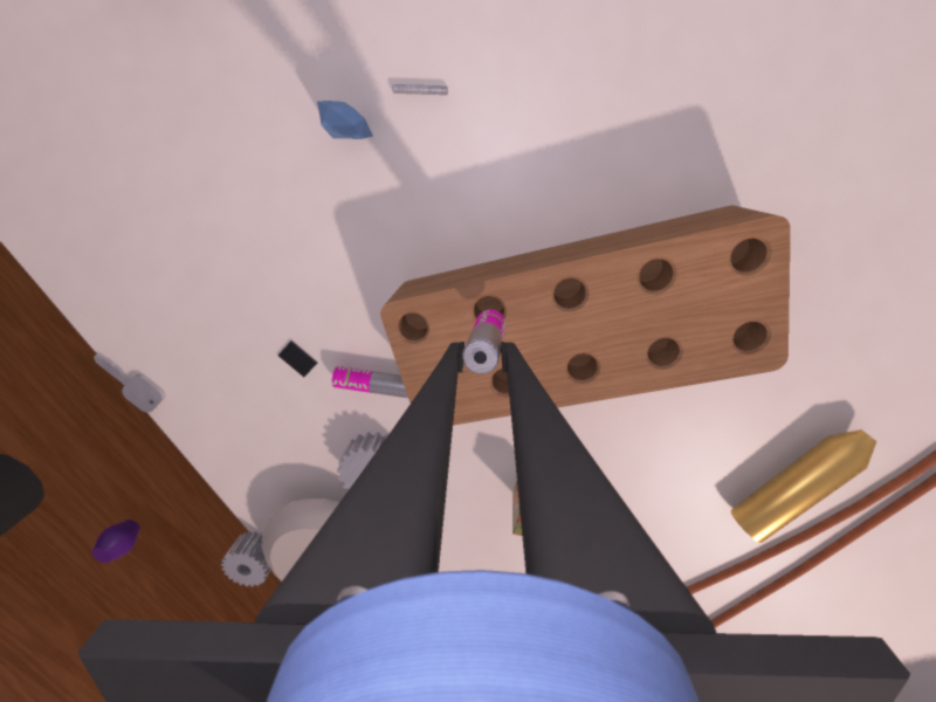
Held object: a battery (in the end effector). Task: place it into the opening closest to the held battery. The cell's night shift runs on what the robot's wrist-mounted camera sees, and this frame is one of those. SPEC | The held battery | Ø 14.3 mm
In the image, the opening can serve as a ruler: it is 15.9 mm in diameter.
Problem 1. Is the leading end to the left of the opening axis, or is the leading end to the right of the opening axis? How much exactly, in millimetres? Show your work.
Leading end at (490, 323), opening at (488, 311)
Gap along the axis ≈ 13.8 mm
Pushed straight in, it lands at (491, 314)
Its miss has a component of 3.7 px right
Scale that way ≈ 1.94 px/mm
Offset = 3.7 / 1.94 = 1.9 mm
So: 1.9 mm right
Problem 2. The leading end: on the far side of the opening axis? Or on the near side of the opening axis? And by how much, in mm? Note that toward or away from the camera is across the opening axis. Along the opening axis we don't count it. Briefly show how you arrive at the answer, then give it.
Leading end at (490, 323), opening at (488, 311)
Gap along the axis ≈ 13.8 mm
Pushed straight in, it lands at (491, 314)
Its miss has a component of 2.4 px to the far side
Scale that way ≈ 1.85 px/mm
Offset = 2.4 / 1.85 = 1.3 mm
So: 1.3 mm to the far side
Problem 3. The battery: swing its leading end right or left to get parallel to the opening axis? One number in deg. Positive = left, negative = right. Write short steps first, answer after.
Leading end at (490, 323)
50 mm back along its center line: (480, 357)
If it were straight, that would be at (485, 367)
The difference has a component of 6.0 px left
At about 2.6 px/mm, that's 6.0 / 2.6 = 2.3 mm
Its back end leans asin(2.3 / 50) = 3° that way, so its leading end points right
So: +3
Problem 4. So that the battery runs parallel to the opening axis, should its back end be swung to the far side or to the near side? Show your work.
Leading end at (490, 323)
50 mm back along its center line: (480, 357)
If it were straight, that would be at (485, 367)
The difference has a component of 9.7 px to the near side
At about 2.35 px/mm, that's 9.7 / 2.35 = 4.1 mm
Its back end leans asin(4.1 / 50) = 5° that way, so its leading end points to the far side
So: far side
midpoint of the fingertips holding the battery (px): (482, 346)
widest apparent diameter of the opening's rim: 31 px
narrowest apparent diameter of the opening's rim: 29 px
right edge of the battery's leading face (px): (505, 325)
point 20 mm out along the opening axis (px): (486, 324)
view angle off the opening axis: 19°
